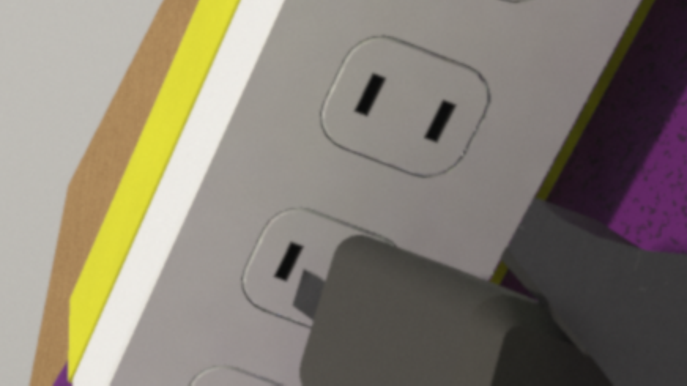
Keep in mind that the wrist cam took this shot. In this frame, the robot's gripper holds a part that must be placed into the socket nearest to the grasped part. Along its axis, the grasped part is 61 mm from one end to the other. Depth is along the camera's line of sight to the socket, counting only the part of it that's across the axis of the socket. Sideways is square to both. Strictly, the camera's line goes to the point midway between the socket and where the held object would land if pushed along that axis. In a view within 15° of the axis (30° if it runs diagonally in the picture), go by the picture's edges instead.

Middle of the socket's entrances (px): (322, 274)
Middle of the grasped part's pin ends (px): (336, 300)
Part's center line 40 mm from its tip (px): (458, 378)
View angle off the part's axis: 24 degrees
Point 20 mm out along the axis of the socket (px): (356, 345)
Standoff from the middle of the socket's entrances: 5 mm
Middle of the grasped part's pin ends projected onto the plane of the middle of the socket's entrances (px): (328, 284)
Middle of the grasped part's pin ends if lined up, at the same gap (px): (330, 290)
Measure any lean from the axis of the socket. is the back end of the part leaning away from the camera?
no
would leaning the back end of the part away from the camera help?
yes
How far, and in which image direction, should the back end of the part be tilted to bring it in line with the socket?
14° to the left
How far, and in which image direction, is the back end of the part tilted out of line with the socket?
14° to the right
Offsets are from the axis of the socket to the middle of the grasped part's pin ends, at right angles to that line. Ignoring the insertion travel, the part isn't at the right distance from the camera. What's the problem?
It's too far from the camera.
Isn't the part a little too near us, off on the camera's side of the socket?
No
